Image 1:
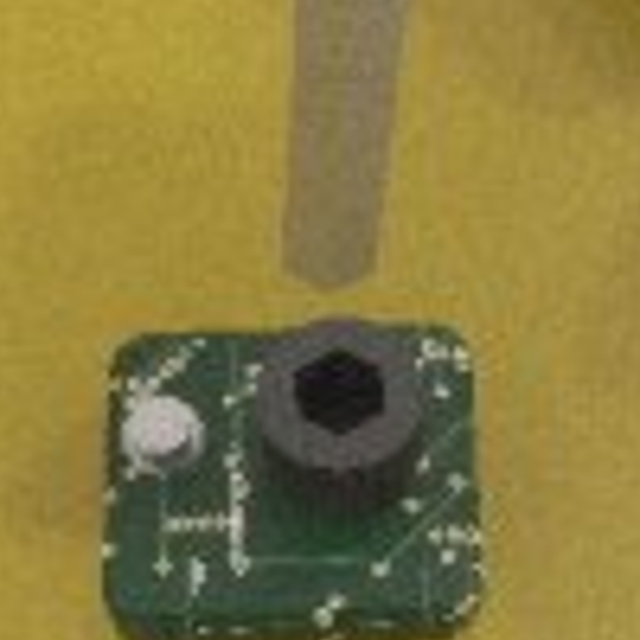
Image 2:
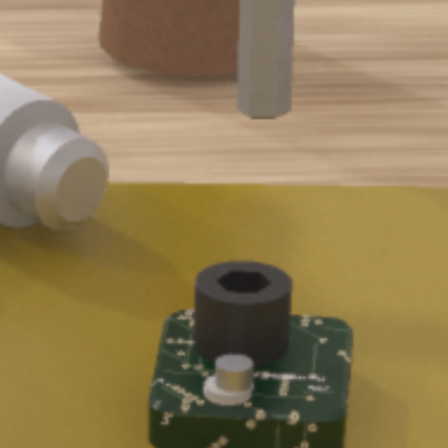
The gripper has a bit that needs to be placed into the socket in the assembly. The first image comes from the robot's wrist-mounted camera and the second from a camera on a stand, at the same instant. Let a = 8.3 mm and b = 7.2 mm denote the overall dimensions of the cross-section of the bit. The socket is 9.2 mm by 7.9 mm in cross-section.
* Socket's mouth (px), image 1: (339, 391)
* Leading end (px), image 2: (264, 112)
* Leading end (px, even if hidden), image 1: (328, 252)
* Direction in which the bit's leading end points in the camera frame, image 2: [0.02, 0.85, 0.53]
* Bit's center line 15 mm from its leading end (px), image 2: (266, 14)
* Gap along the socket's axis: 0.0283 m
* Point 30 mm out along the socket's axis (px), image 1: (326, 219)
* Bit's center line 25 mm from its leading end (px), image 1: (345, 57)
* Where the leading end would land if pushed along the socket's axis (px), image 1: (339, 411)

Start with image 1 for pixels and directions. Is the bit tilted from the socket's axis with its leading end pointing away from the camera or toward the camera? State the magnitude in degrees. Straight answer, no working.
Toward, 1°

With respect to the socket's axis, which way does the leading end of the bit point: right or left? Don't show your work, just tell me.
Left
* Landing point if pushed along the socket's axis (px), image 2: (256, 282)
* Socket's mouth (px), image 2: (243, 281)

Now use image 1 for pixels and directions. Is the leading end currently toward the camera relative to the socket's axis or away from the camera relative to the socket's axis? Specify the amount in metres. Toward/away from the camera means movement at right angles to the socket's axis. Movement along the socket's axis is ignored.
Toward, 0.0020 m

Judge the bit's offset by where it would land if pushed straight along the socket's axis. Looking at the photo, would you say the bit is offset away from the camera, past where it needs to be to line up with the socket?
No
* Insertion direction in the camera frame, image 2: [0.01, 0.80, 0.60]

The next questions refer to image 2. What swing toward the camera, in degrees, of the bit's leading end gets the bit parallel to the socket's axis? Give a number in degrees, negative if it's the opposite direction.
-5

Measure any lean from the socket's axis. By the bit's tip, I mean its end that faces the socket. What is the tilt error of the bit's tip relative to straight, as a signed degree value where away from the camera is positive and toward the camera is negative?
-5°
